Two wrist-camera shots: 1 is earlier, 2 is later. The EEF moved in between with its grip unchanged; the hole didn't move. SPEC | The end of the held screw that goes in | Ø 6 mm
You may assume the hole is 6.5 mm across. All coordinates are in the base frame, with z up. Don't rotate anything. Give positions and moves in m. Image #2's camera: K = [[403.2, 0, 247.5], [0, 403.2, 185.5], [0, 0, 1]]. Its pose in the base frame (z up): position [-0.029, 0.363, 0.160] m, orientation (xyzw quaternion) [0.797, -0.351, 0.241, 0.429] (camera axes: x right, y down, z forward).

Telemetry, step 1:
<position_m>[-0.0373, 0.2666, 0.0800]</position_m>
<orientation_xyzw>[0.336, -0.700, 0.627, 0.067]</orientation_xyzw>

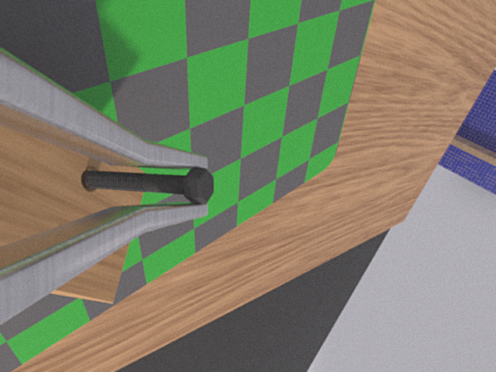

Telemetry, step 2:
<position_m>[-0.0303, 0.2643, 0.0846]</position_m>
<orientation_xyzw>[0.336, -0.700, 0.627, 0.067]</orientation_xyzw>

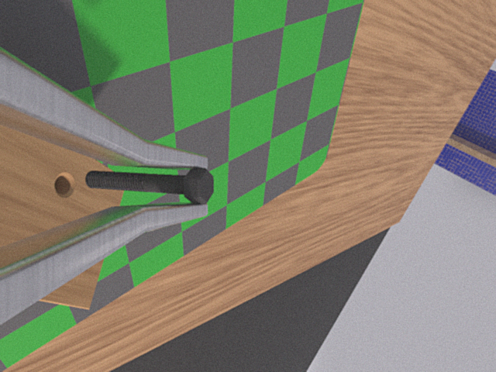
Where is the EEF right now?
[-0.0303, 0.2643, 0.0846]

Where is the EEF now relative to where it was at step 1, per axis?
[0.0070, -0.0023, 0.0046]

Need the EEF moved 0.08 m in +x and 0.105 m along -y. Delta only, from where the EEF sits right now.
[0.0800, -0.1050, 0.0000]
